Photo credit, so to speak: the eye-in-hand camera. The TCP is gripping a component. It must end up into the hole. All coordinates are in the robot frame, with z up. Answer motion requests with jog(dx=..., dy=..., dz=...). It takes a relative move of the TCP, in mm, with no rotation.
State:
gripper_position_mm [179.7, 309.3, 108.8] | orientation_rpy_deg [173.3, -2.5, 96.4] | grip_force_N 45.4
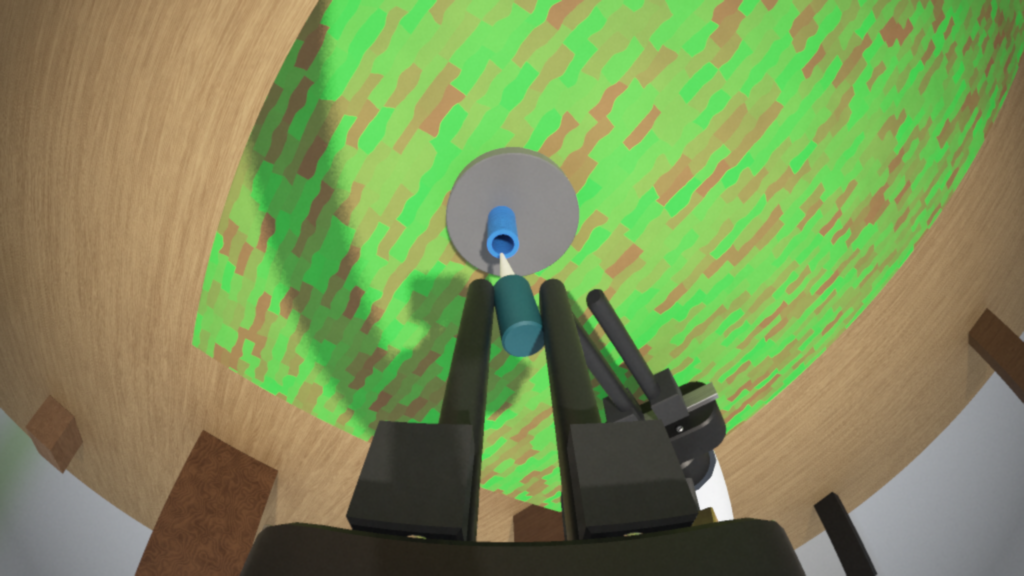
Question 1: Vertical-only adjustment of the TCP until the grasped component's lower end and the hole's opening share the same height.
jog(dx=0.0, dy=0.0, dz=-8.6)
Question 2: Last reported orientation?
[173.3, -2.5, 96.4]
